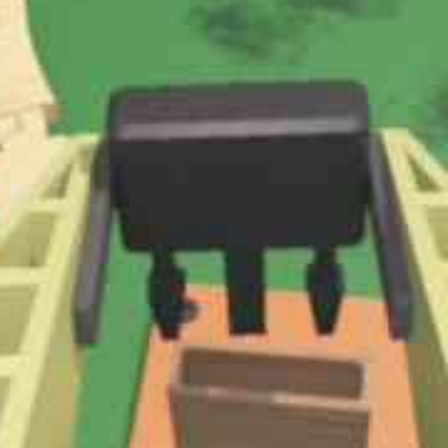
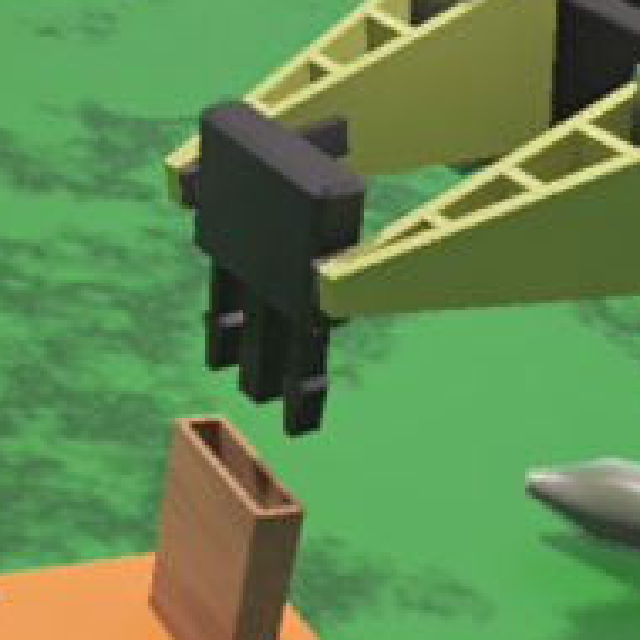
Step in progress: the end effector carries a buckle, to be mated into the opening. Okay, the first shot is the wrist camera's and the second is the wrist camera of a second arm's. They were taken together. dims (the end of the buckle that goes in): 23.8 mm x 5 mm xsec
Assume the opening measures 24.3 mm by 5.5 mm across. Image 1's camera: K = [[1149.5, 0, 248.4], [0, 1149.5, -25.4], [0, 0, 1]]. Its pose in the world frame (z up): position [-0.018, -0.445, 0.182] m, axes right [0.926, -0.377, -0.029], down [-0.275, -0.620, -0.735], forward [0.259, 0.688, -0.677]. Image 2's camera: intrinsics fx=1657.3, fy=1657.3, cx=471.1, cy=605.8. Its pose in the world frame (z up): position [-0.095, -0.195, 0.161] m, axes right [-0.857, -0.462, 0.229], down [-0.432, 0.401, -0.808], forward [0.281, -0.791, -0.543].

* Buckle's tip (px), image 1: (247,321)
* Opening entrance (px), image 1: (270,373)
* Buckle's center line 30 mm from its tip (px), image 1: (239,149)
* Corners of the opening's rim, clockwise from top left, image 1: (182,346), (363,362), (362,401), (175,384)
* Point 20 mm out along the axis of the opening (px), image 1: (267,289)
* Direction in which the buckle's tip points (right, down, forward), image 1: [0.03, 0.81, 0.59]
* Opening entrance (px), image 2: (239,463)
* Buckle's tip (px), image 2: (261,396)
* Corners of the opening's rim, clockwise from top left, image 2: (185,422), (219,418), (295,506), (260,510)
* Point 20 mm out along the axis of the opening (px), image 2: (261,337)
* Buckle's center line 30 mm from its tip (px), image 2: (277,193)
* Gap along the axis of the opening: 12.4 mm
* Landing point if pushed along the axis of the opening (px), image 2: (247,472)
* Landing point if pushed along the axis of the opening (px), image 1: (250,371)
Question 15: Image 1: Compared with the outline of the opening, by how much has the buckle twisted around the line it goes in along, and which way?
Anticlockwise, 7°.
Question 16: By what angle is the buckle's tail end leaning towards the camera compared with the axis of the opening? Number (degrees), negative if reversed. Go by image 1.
-6
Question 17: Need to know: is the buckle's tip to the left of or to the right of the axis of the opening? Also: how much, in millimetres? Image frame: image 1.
Left, 2.6 mm
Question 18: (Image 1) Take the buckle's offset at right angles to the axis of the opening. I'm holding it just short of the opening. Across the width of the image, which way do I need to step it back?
To the right.
